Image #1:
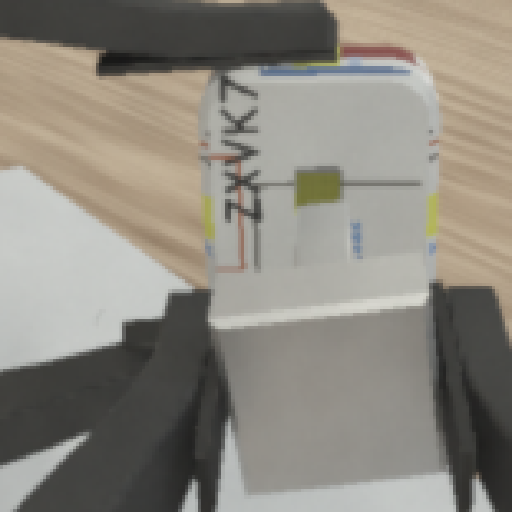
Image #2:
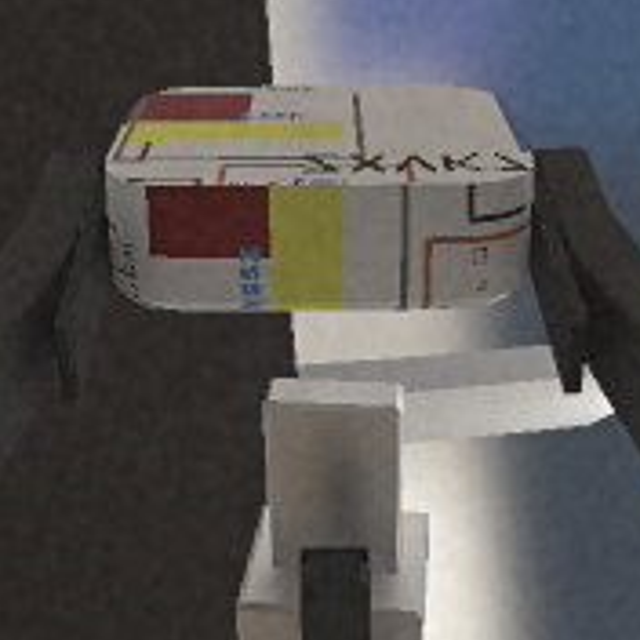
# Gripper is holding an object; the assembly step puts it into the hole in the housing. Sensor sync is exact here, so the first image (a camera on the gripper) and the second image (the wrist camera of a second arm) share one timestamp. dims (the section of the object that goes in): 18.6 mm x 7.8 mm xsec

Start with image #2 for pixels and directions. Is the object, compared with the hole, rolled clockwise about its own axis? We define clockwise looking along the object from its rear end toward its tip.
No
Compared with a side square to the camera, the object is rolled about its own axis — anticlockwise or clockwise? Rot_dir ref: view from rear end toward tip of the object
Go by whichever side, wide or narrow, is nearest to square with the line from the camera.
Anticlockwise
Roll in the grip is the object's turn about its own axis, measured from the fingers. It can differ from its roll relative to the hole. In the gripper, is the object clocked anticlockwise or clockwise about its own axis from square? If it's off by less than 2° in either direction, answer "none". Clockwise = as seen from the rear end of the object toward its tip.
Anticlockwise
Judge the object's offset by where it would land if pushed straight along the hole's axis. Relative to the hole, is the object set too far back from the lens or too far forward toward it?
Too far back from the lens, 1.8 mm.
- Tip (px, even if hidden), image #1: [329, 257]
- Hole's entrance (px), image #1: [318, 218]
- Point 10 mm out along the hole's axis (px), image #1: [318, 243]
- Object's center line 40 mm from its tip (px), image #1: [333, 400]
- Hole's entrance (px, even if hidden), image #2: [308, 250]
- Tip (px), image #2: [334, 391]
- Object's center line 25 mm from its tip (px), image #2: [337, 539]
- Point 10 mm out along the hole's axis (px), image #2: [310, 320]
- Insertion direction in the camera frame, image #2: [0.01, -0.95, -0.30]
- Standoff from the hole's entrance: 21.8 mm
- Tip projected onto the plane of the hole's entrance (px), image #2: [332, 244]
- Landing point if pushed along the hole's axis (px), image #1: [328, 201]
